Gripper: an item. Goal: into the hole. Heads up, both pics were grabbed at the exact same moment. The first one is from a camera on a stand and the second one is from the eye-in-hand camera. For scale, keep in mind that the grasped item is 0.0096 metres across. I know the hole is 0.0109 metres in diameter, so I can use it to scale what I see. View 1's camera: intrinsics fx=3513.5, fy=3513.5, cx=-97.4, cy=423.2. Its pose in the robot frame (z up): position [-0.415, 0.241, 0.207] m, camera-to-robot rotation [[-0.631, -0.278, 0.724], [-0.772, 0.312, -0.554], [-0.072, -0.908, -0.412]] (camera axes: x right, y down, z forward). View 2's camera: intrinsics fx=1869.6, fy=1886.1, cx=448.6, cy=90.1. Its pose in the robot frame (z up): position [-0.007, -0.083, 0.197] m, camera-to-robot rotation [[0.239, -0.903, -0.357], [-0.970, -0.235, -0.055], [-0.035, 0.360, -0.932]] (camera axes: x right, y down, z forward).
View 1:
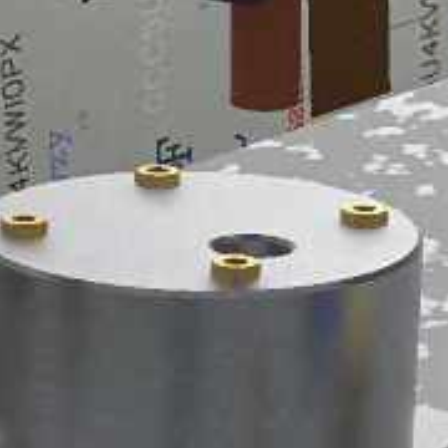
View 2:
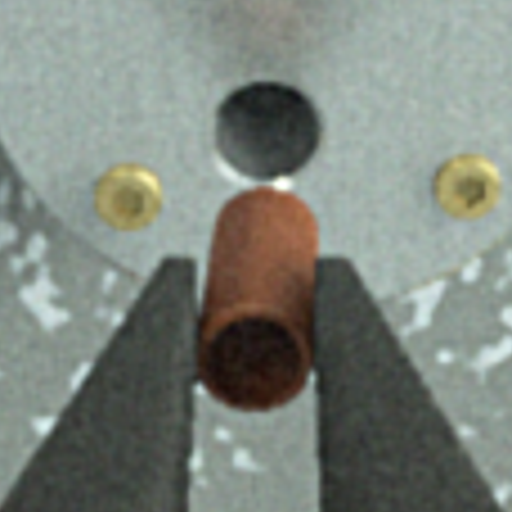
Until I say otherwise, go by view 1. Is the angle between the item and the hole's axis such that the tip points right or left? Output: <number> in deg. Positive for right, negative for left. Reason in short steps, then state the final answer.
Tip at (265, 102)
10 mm back along its center line: (265, 31)
If it were straight, that would be at (267, 31)
The difference has a component of 2.1 px left
At about 7.35 px/mm, that's 2.1 / 7.35 = 0.3 mm
Its tail end leans asin(0.3 / 10) = 2° that way, so its tip points right
Final answer: 2
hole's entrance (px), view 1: (252, 246)
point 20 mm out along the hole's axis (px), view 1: (257, 106)
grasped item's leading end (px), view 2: (265, 235)
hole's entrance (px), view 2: (266, 134)
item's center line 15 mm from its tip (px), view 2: (258, 312)
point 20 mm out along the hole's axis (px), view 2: (265, 219)
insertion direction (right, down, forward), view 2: [-0.09, -0.36, 0.93]
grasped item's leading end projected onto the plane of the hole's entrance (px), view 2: (266, 145)
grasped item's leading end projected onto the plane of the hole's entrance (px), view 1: (259, 247)
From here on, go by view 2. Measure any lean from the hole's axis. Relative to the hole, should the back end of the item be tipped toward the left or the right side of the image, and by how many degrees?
Toward the right side, 2 degrees
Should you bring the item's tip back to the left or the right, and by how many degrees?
The left, 2°
